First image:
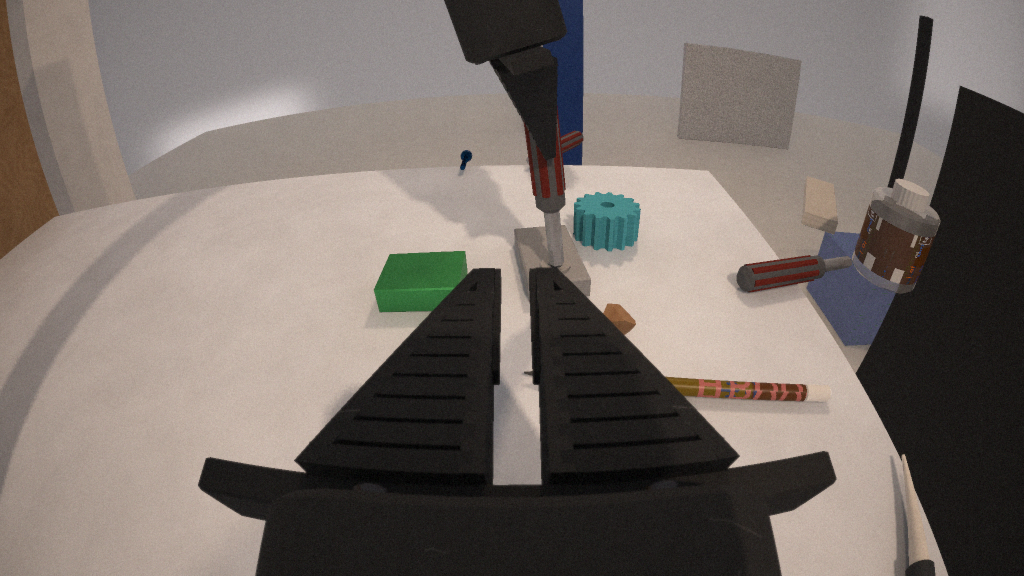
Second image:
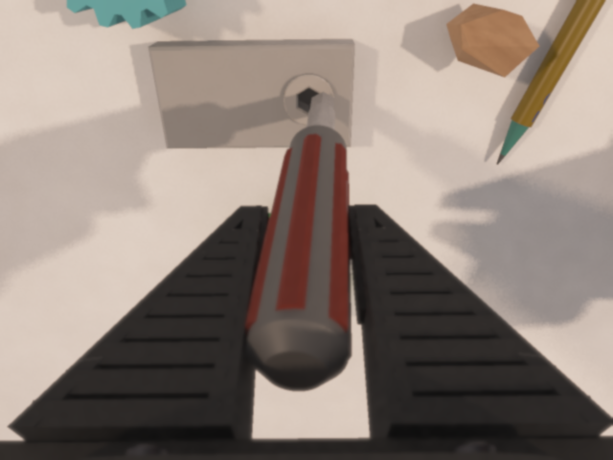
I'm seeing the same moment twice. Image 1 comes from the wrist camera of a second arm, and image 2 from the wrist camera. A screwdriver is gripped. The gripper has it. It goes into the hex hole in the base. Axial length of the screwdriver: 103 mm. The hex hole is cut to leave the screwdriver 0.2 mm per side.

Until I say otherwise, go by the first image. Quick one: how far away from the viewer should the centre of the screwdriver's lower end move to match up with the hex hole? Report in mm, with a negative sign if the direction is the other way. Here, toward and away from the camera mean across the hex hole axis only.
+4.5

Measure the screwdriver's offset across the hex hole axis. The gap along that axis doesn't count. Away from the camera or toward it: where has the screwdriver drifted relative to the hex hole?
Toward it

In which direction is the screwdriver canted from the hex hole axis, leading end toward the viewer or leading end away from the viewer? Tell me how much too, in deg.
Toward, 3 degrees

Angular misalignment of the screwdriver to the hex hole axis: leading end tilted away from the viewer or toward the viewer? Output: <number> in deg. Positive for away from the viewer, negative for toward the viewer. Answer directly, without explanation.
-3
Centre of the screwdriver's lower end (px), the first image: [556, 263]
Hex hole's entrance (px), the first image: [555, 263]
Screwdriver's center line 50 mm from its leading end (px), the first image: [547, 176]
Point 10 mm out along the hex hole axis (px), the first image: [555, 247]
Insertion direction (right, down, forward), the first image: [0.04, 0.82, 0.57]
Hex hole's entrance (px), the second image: [308, 101]
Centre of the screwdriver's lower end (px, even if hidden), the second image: [323, 103]
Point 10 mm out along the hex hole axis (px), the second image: [308, 110]
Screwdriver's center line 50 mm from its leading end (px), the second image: [314, 182]
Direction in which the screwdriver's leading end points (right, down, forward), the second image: [0.07, -0.59, 0.80]
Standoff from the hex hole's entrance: 2.6 mm
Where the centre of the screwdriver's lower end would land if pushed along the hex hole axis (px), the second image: [322, 101]
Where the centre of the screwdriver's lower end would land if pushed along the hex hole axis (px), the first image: [556, 267]
